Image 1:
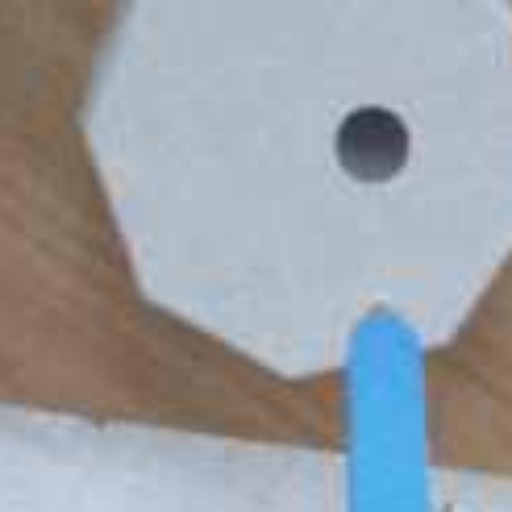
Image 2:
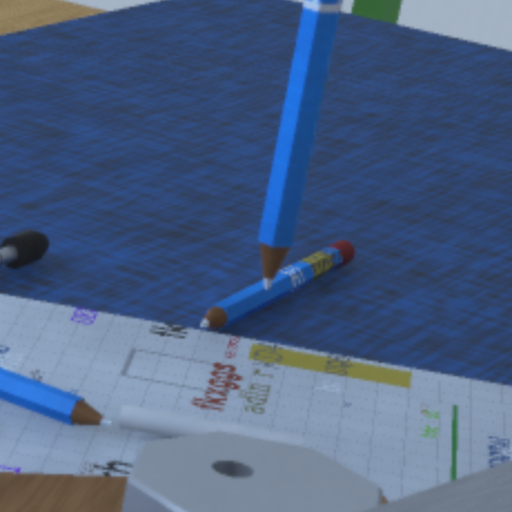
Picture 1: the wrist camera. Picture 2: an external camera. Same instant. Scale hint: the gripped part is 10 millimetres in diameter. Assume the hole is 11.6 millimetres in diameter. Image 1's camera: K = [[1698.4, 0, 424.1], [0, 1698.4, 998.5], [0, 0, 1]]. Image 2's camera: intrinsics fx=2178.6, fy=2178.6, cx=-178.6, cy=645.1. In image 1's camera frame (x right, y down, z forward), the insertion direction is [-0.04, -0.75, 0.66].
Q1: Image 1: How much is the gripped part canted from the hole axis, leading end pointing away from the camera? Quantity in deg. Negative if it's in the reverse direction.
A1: 0
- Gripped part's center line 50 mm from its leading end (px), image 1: [388, 504]
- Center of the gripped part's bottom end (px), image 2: [266, 289]
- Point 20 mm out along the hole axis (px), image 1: [374, 202]
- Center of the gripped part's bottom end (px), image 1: [380, 299]
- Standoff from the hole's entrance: 52 mm
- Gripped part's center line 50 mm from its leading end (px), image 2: [303, 101]
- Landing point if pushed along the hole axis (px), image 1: [373, 140]
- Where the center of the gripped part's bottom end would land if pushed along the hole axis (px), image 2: [230, 468]
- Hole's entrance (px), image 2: [232, 469]
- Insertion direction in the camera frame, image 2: [-0.10, 0.88, 0.47]
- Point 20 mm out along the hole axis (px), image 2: [246, 401]
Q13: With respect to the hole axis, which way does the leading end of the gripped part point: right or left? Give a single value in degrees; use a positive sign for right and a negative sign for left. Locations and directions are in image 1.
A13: 0
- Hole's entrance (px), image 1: [372, 145]
